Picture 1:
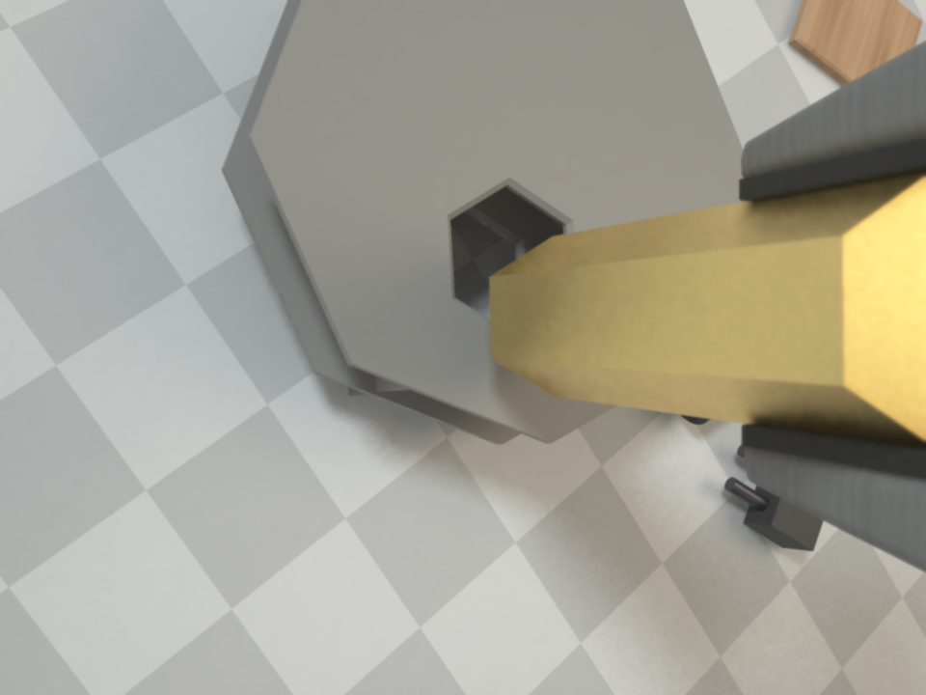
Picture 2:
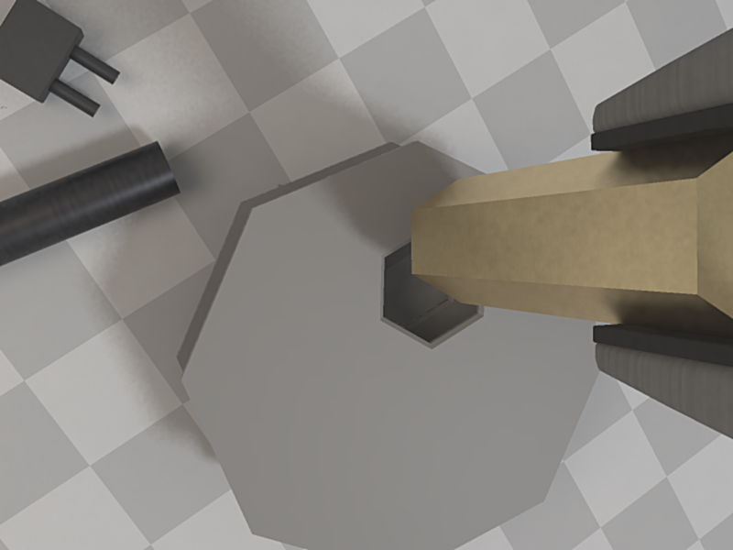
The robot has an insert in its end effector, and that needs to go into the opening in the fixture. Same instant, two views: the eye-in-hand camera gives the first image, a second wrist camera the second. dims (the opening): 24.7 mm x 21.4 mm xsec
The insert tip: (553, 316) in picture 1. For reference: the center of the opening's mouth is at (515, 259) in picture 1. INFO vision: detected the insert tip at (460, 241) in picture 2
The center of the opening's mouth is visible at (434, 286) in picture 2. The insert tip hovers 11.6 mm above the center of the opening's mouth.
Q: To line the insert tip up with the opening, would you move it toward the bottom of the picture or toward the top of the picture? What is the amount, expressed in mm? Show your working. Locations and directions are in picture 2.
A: Leading end at (460, 241), opening at (434, 286)
Gap along the axis ≈ 11.6 mm
Pushed straight in, it lands at (438, 235)
Its miss has a component of 50.1 px toward the top of the picture
Scale that way ≈ 4.83 px/mm
Offset = 50.1 / 4.83 = 10.4 mm
=> Down, 10.4 mm
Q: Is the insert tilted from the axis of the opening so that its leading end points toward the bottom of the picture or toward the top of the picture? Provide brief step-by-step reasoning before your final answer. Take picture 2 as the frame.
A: Leading end at (460, 241)
50 mm back along its center line: (634, 237)
If it were straight, that would be at (607, 281)
The difference has a component of 51.2 px toward the top of the picture
At about 7.54 px/mm, that's 51.2 / 7.54 = 6.8 mm
Its back end leans asin(6.8 / 50) = 8° that way, so its leading end points toward the bottom of the picture
=> Down
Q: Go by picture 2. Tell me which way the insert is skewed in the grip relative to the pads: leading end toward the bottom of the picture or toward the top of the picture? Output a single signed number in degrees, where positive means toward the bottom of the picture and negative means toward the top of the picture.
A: 0
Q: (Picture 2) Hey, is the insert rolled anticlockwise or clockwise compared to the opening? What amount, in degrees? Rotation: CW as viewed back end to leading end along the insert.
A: 0 degrees
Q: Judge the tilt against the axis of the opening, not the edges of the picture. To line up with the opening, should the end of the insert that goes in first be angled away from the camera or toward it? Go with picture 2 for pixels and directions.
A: away
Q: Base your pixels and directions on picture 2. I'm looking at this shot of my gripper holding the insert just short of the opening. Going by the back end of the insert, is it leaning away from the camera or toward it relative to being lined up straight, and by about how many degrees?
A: Away from the camera, 2°
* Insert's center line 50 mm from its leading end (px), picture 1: (770, 312)
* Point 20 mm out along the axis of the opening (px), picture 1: (582, 234)
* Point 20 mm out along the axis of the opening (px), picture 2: (472, 304)
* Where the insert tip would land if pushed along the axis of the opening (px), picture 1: (516, 325)
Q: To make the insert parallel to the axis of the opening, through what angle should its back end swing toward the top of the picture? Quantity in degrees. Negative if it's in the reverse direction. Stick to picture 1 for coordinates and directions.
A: 5
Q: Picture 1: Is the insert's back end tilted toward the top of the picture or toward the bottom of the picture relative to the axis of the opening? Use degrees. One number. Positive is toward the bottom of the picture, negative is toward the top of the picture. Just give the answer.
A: 5
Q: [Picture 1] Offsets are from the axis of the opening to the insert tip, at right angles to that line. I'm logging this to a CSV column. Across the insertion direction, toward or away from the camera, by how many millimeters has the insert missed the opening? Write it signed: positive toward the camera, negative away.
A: 3.3
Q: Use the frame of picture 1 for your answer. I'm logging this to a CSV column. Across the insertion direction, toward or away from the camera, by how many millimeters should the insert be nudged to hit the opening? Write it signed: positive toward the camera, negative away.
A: -3.3
